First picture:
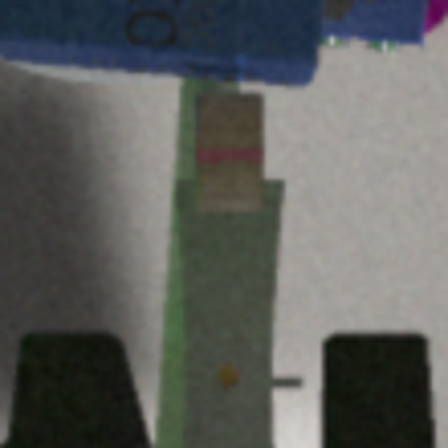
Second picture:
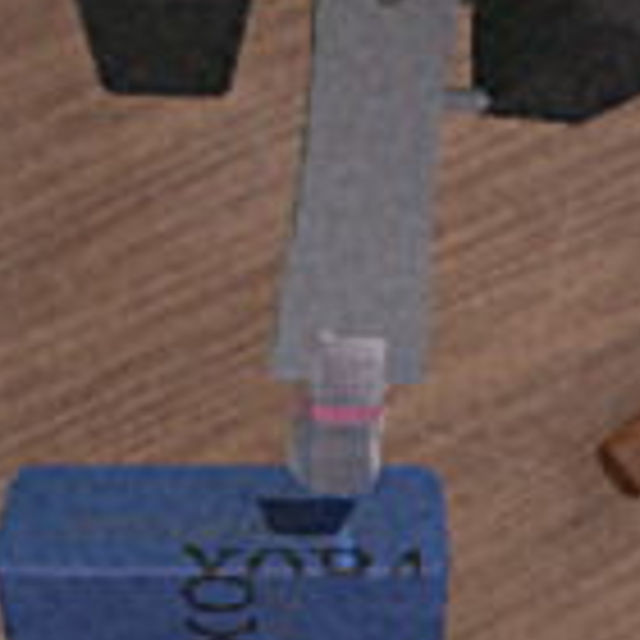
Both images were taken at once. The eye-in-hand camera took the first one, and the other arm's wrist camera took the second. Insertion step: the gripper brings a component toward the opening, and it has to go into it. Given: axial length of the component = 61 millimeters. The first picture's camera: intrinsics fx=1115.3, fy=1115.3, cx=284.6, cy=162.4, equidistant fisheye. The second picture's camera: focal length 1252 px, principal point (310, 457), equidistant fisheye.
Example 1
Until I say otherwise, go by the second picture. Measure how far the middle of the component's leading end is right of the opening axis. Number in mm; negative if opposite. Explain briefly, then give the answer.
Tip at (334, 478), opening at (305, 514)
Gap along the axis ≈ 2.6 mm
Pushed straight in, it lands at (333, 509)
Its miss has a component of 28.1 px right
Scale that way ≈ 14.66 px/mm
Offset = 28.1 / 14.66 = 1.9 mm
Answer: 1.9
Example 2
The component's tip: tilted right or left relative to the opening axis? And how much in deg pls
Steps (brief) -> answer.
Tip at (334, 478)
30 mm back along its center line: (381, 32)
If it were straight, that would be at (339, 46)
The difference has a component of 43.6 px right
At about 17.88 px/mm, that's 43.6 / 17.88 = 2.4 mm
Its rear end leans asin(2.4 / 30) = 5° that way, so its tip points left
Answer: 5° left
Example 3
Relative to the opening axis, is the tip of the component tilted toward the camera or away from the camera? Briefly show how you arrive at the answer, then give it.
If it were straight, the component would be seen about 52° from end-on
It's seen about 59° from end-on
Its rear end leans 59 - 52 = 7° away from the camera, so its tip points toward the camera
Answer: toward
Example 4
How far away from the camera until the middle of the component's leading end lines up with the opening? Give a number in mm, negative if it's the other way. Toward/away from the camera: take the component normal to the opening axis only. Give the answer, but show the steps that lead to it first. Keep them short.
The second picture: tip at (334, 478), opening at (305, 514)
The first picture: tip at (230, 97), opening at (213, 69)
Let g be the gap along the axis, d the offset away from the second picture's camera, and s the offset to the right in the second picture
s ≈ 1.9 mm
In the second picture it looks 2.4 mm out along the axis: 0.77 g + 0.64 d - 0.01 s = 2.4
In the first picture it looks 2.5 mm out along the axis: 0.98 g - 0.19 d = 2.5
Solving: g = 2.7 mm, d = 0.6 mm
Answer: -0.6
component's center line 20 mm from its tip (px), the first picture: (230, 312)
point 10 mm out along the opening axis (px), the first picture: (203, 174)
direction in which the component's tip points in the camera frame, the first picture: [-0.01, -0.97, 0.23]
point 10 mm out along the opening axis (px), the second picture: (305, 393)
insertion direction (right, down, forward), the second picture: [0.00, 0.79, 0.61]
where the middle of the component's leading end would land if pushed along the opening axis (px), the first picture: (233, 70)
